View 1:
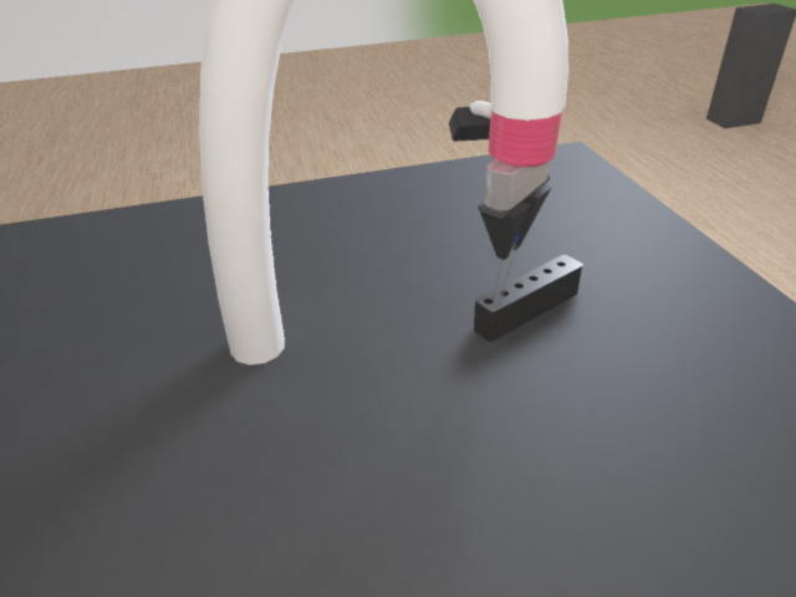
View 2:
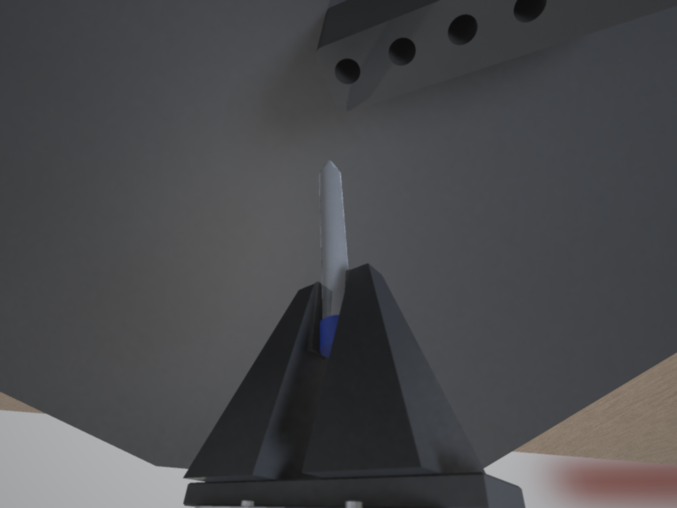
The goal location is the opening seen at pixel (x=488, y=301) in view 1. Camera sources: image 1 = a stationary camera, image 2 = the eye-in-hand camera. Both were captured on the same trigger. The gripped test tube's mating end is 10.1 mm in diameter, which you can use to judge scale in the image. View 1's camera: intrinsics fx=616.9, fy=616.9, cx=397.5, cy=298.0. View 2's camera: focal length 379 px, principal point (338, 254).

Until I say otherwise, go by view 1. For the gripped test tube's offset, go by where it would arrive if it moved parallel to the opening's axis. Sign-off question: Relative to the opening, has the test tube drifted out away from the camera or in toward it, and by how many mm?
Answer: In toward the camera, 34.8 mm

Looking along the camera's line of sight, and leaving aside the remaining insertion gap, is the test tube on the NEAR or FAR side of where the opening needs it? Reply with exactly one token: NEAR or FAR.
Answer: NEAR

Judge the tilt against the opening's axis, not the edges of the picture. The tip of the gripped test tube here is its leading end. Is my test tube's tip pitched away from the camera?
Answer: No.

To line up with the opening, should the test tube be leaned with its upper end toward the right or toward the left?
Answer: Its upper end should be leaned toward the left.

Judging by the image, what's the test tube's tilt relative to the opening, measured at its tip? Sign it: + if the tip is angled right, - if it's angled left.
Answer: -7°

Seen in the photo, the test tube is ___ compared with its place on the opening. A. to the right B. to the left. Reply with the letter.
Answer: A

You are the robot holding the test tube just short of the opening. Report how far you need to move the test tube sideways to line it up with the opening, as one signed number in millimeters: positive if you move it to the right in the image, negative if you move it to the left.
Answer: -7.9 mm
